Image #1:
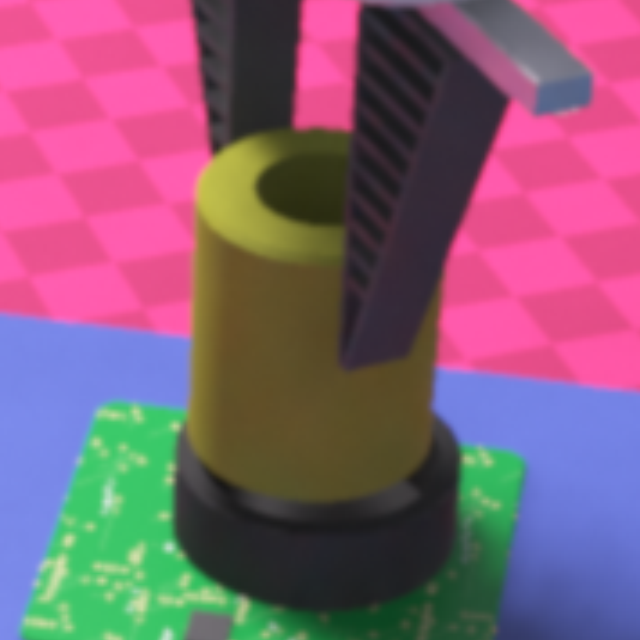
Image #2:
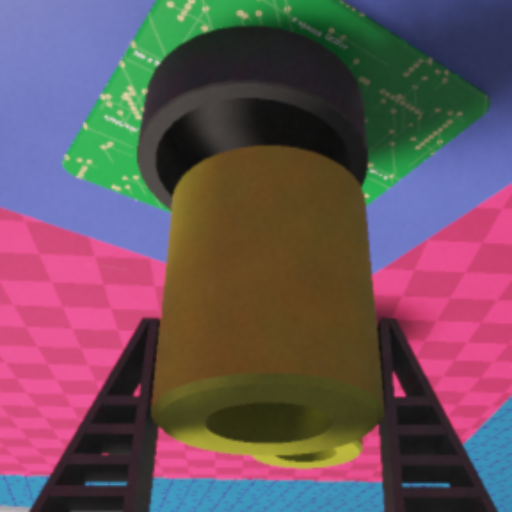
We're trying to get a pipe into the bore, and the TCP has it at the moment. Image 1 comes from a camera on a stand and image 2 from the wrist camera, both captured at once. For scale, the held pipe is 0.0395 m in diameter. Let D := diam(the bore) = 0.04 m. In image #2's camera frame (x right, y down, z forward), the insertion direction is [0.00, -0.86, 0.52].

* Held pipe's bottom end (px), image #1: [308, 428]
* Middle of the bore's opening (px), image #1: [318, 450]
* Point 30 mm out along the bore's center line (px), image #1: [329, 295]
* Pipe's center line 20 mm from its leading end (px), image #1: [315, 325]
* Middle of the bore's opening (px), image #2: [253, 171]
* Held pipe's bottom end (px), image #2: [269, 211]
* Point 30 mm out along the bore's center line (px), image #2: [248, 297]
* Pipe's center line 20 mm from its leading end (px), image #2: [269, 296]
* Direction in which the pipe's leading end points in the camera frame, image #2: [-0.01, -0.86, 0.51]
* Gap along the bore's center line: 7.5 mm
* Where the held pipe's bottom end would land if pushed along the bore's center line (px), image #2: [270, 183]
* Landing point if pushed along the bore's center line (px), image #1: [306, 467]

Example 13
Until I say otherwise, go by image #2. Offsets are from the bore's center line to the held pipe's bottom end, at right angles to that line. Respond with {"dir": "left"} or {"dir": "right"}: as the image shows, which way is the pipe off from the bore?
{"dir": "right"}

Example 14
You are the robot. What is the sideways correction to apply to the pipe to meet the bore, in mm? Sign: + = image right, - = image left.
-3.5 mm

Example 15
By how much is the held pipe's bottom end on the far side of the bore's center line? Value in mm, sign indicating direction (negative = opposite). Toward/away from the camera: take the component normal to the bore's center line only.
3.7

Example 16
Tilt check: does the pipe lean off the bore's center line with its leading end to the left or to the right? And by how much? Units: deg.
1° left

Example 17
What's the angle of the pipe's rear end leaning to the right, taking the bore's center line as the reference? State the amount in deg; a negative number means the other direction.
1
